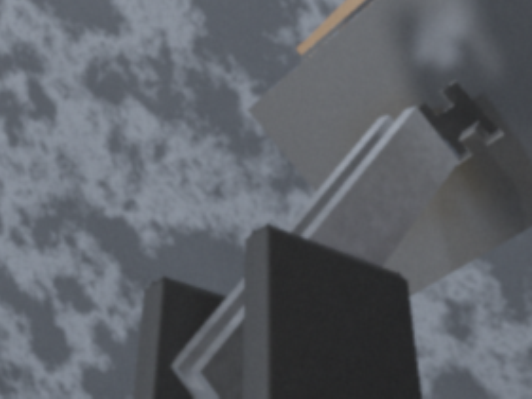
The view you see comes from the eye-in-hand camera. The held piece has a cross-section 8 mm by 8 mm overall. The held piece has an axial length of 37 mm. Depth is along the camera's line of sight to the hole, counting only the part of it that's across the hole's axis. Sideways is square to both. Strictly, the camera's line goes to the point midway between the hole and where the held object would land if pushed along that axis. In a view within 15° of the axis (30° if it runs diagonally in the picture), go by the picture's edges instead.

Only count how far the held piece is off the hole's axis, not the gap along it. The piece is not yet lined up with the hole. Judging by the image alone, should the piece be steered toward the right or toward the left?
Toward the right
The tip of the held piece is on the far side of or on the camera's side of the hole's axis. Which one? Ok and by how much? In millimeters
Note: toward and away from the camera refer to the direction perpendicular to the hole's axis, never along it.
1.2 mm to the camera's side
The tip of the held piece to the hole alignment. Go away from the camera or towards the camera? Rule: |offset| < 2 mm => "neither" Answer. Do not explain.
neither
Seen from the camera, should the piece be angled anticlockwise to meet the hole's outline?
Yes
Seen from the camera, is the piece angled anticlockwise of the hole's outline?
No
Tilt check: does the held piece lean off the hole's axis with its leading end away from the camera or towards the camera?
Towards
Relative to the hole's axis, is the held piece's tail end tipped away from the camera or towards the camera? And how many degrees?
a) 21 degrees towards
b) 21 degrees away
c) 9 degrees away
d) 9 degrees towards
b
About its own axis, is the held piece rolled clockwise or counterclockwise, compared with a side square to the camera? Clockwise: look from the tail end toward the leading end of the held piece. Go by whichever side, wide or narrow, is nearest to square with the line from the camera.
Clockwise
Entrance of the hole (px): [455, 123]
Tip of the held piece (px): [417, 138]
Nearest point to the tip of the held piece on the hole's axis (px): [435, 160]
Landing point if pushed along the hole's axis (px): [438, 103]
